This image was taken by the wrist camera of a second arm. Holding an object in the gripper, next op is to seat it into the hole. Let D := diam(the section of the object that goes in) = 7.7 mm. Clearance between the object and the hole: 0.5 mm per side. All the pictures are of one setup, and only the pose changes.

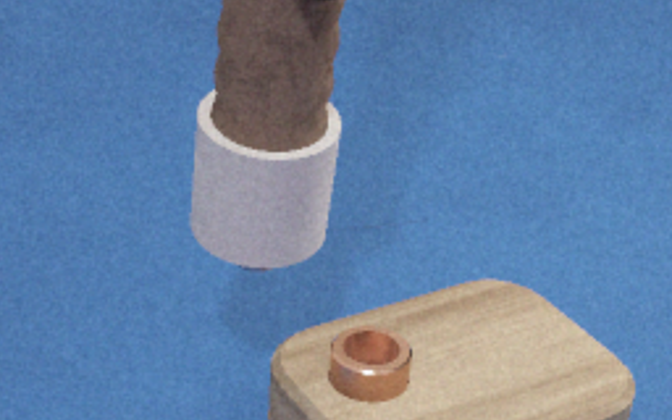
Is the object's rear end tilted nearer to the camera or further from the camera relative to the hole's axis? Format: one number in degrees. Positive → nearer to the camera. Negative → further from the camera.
6
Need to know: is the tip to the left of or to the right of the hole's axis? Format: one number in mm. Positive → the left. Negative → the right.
18.2
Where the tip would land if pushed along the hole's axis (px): (251, 339)
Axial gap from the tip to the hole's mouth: 14.9 mm

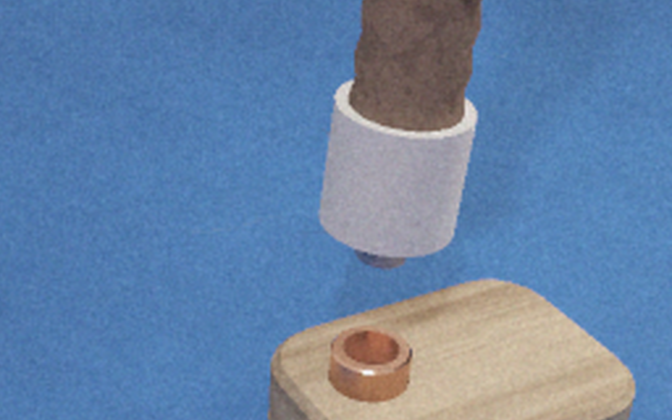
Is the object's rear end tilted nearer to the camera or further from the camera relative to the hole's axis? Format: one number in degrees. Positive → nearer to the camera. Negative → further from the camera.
-1
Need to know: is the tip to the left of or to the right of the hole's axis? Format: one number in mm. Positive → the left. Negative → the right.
0.1
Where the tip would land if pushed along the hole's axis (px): (370, 348)
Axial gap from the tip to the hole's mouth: 16.6 mm

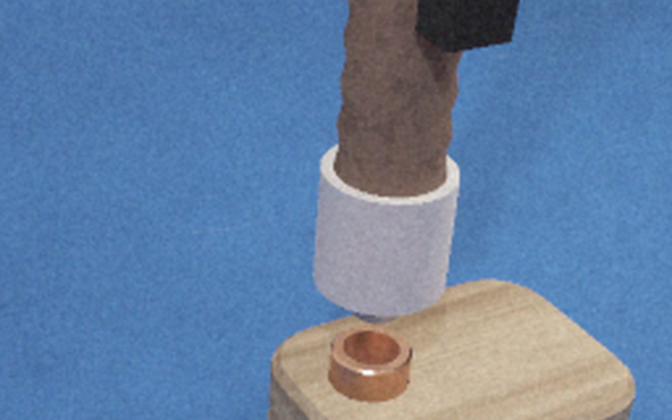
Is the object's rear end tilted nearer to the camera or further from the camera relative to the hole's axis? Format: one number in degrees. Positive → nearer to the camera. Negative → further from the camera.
0
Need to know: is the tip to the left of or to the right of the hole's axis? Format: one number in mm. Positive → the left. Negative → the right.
0.0
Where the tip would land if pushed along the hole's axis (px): (371, 347)
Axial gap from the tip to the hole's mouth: 6.9 mm

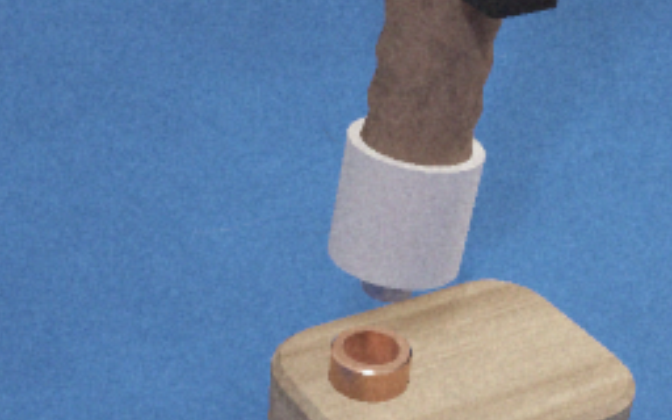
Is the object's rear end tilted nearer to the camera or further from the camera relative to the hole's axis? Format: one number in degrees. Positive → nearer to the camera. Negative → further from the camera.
-5
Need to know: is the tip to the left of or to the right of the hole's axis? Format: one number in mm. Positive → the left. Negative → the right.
-1.3
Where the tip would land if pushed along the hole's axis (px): (380, 346)
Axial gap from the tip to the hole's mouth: 10.2 mm

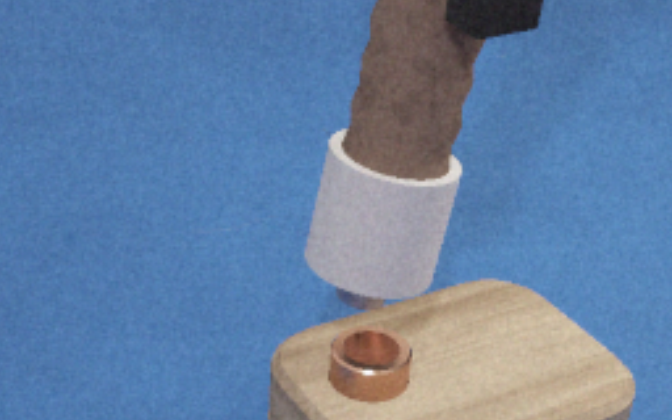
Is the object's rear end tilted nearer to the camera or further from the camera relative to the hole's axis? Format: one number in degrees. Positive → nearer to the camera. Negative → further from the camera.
-5
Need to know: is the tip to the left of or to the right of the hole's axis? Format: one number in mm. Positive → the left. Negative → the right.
2.5
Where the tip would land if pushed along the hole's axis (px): (356, 331)
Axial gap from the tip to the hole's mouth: 6.3 mm
